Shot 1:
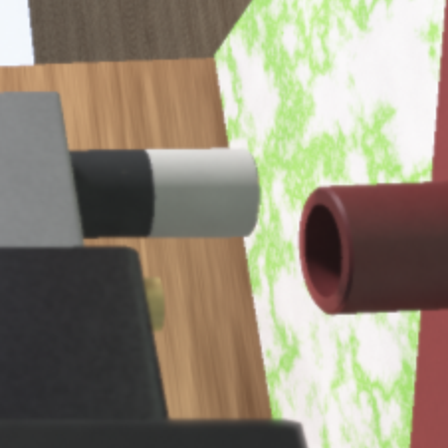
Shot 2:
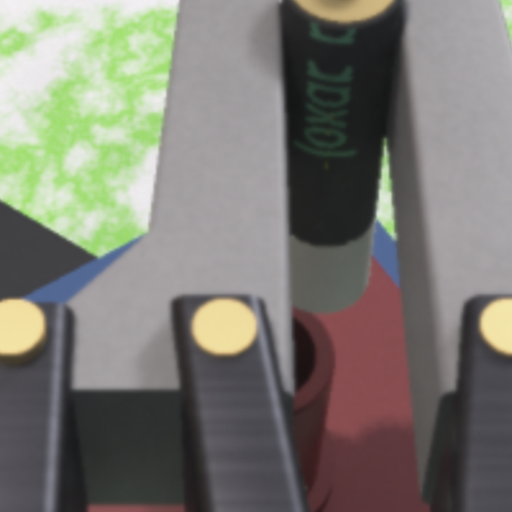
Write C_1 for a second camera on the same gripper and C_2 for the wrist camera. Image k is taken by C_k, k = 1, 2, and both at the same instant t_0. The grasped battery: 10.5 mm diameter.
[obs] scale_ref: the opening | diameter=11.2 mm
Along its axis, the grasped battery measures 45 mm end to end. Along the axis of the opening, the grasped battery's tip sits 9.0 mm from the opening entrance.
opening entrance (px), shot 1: [322, 250]
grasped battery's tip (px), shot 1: [248, 192]
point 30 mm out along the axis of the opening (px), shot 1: [74, 261]
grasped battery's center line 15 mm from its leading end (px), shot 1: [122, 193]
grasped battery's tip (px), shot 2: [320, 274]
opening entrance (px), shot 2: [265, 353]
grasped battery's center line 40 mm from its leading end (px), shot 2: [340, 14]
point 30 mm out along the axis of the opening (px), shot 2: [278, 201]
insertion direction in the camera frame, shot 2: [-0.02, 0.64, 0.76]
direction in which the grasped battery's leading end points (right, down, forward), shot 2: [0.00, 0.69, 0.72]
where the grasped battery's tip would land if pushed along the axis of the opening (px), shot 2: [314, 315]
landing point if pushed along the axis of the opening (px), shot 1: [322, 189]
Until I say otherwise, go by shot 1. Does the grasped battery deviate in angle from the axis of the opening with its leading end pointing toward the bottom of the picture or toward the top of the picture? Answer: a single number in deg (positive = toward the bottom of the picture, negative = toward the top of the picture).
2
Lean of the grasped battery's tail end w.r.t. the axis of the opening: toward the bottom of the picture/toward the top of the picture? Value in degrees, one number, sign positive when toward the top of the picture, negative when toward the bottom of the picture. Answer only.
2
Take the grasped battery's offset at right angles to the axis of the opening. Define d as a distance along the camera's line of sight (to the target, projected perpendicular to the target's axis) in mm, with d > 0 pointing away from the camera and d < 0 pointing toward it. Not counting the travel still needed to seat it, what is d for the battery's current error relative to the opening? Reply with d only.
-1.2
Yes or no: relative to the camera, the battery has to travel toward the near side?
No
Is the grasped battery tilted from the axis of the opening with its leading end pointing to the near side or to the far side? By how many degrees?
near side, 3°
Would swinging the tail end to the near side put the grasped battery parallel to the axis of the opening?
yes
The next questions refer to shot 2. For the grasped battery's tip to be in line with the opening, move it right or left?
left
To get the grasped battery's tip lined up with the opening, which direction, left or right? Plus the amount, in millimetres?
left, 4.9 mm
